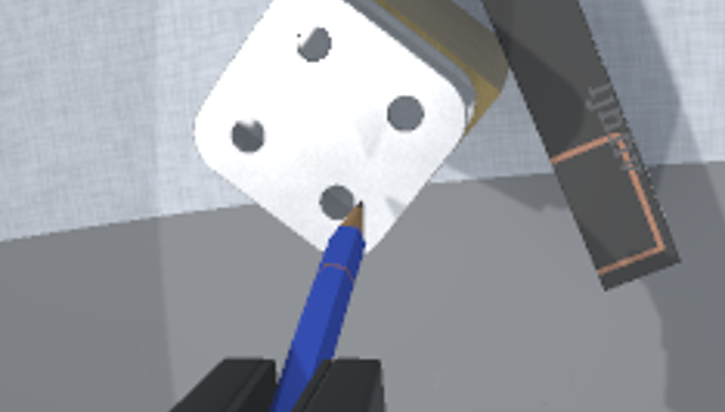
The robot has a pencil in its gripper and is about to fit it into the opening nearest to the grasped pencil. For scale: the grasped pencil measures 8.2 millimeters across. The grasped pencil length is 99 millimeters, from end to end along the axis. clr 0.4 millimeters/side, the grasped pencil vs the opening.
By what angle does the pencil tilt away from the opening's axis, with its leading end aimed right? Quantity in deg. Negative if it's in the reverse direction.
0

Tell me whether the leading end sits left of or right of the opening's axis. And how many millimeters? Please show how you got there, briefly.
Leading end at [361, 201], opening at [337, 202]
Gap along the axis ≈ 10.9 mm
Pushed straight in, it lands at [369, 190]
Its miss has a component of 33.2 px right
Scale that way ≈ 4.03 px/mm
Offset = 33.2 / 4.03 = 8.2 mm
Answer: right, 8.2 mm

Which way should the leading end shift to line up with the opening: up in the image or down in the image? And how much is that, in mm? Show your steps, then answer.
Leading end at [361, 201], opening at [337, 202]
Gap along the axis ≈ 10.9 mm
Pushed straight in, it lands at [369, 190]
Its miss has a component of 10.7 px up in the image
Scale that way ≈ 4.01 px/mm
Offset = 10.7 / 4.01 = 2.7 mm
Answer: down, 2.7 mm

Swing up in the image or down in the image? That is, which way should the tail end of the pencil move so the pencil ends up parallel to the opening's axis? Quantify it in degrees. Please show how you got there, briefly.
Leading end at [361, 201]
50 mm back along its center line: [319, 326]
If it were straight, that would be at [310, 271]
The difference has a component of 58.0 px down in the image
At about 5.18 px/mm, that's 58.0 / 5.18 = 11.2 mm
Its tail end leans asin(11.2 / 50) = 13° that way, so its leading end points up in the image
Answer: up, 13°
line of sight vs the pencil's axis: 29°
